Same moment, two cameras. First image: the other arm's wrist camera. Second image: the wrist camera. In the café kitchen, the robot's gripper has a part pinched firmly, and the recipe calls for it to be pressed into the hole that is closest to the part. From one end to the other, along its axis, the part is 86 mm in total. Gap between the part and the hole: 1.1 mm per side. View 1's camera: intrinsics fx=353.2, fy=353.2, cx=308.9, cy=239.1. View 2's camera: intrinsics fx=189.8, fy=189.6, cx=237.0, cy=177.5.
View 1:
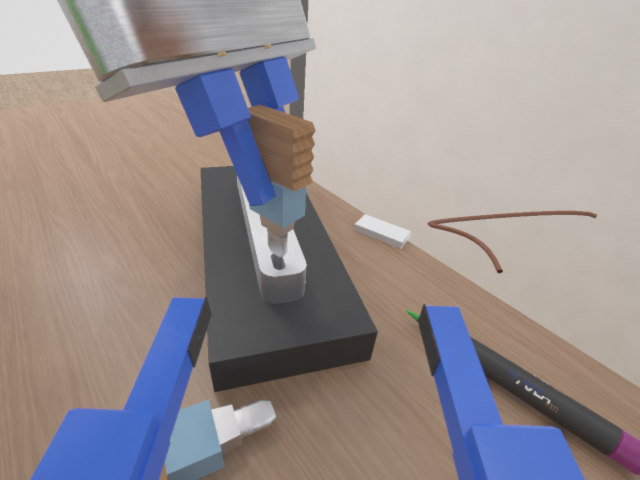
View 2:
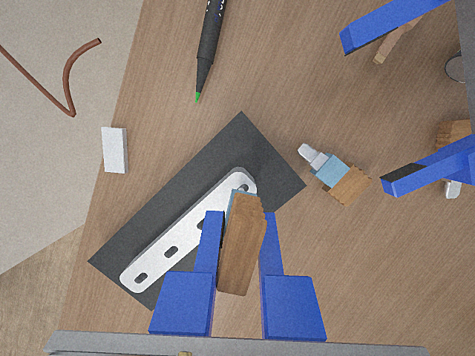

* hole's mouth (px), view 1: [277, 261]
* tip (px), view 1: [277, 253]
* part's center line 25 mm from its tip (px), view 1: [277, 220]
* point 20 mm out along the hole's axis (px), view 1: [278, 235]
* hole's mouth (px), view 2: [240, 191]
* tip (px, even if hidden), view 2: [239, 194]
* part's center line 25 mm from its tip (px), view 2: [239, 205]
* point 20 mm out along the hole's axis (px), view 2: [240, 199]
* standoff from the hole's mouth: 6 mm
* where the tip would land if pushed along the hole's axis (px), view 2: [239, 192]
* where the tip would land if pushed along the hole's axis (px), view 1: [277, 260]
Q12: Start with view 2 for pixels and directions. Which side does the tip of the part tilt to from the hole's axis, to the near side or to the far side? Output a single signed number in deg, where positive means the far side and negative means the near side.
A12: -1
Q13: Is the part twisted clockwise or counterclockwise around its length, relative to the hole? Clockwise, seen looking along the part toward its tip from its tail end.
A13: counterclockwise
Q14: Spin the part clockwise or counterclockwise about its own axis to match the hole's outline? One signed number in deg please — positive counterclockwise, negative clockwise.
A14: -34
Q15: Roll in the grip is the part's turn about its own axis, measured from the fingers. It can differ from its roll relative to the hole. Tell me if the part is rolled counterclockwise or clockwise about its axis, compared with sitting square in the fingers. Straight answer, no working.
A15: clockwise
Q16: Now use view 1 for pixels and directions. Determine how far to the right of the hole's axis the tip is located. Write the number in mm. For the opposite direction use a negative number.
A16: 0
